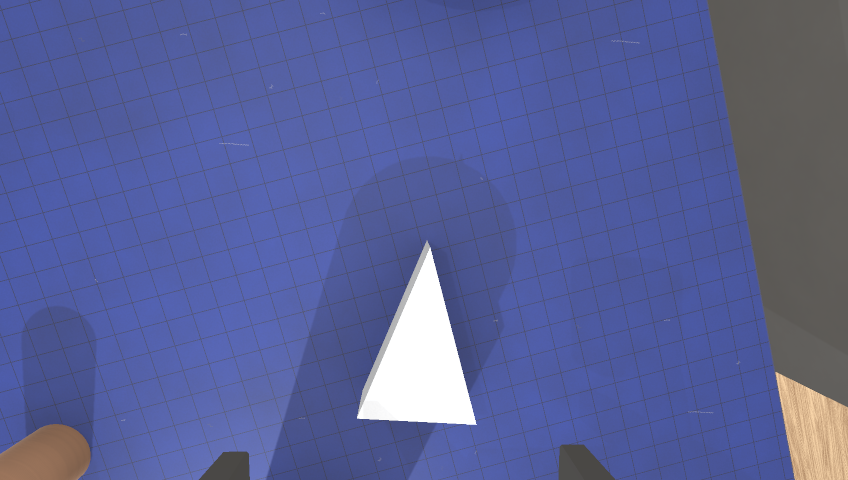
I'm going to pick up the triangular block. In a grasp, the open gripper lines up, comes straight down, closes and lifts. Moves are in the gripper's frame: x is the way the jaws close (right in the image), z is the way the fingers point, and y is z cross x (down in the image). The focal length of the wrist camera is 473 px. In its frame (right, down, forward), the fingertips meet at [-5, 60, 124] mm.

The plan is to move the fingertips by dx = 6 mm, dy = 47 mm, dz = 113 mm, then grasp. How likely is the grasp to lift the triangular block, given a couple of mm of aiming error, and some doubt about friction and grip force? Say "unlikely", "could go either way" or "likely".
unlikely

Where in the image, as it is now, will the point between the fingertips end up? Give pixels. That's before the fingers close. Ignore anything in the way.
[418, 425]

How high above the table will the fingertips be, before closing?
13 mm
